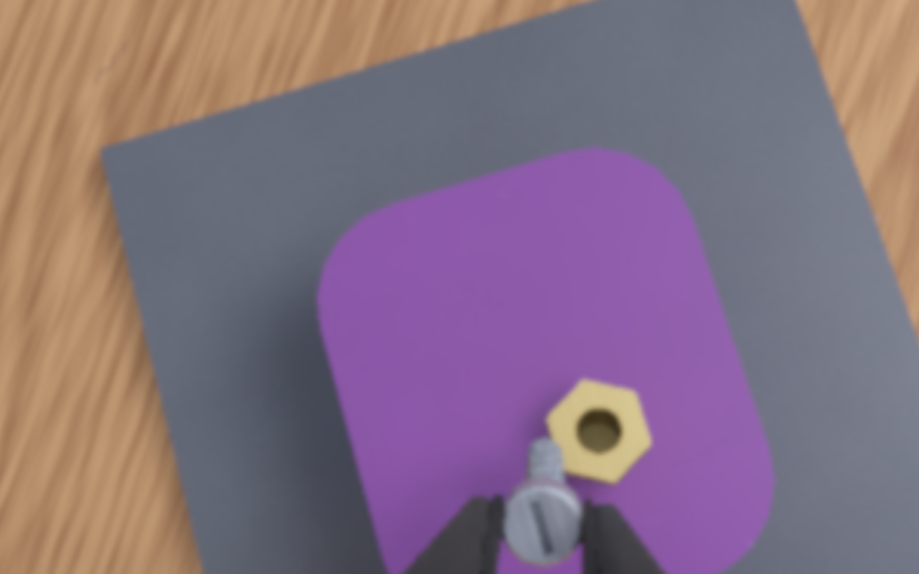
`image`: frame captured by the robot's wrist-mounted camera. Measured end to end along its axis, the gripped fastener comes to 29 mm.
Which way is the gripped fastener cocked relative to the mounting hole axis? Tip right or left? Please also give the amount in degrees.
left, 1°
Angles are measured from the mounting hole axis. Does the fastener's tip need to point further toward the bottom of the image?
Yes
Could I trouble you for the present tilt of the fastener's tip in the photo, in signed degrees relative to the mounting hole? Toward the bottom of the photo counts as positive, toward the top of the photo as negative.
-18°
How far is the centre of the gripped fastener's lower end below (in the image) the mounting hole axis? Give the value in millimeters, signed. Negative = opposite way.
2.9
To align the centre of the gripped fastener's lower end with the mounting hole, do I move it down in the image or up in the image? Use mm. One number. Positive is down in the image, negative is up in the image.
-2.9
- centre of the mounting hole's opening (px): [598, 430]
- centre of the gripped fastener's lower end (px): [545, 455]
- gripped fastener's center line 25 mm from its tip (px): [542, 515]
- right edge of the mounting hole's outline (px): [622, 430]
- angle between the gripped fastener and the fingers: 0°
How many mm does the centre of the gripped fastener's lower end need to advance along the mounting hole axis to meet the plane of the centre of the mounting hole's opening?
Hard to tell when looking along the axis: about 0 to 11 mm. A look from the side would help.
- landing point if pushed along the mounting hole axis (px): [545, 457]
